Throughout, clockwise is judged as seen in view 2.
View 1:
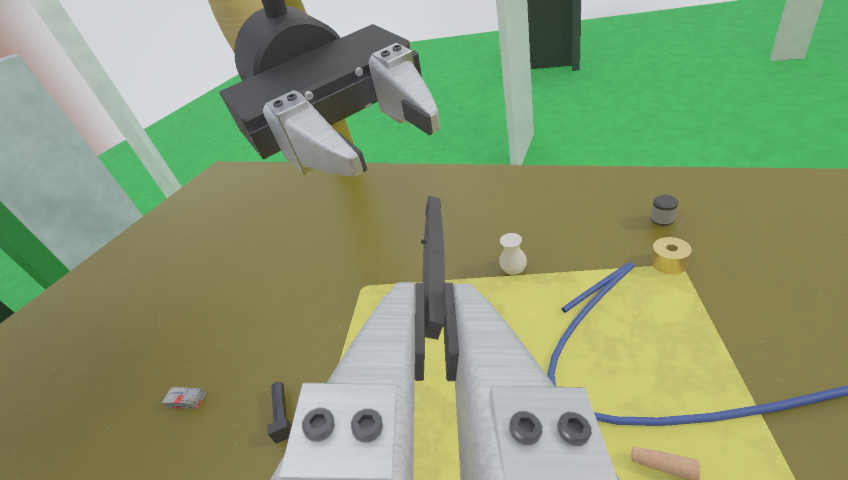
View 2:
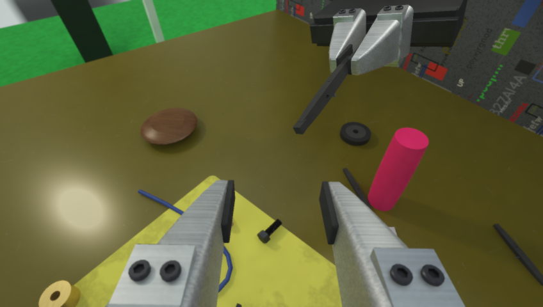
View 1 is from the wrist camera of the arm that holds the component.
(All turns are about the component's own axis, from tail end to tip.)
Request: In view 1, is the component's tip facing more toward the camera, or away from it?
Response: Away
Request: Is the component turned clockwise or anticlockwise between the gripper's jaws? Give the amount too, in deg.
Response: 12.6 degrees anticlockwise
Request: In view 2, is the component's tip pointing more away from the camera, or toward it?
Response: Toward
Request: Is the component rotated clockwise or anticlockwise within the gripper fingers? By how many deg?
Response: 12.6 degrees anticlockwise
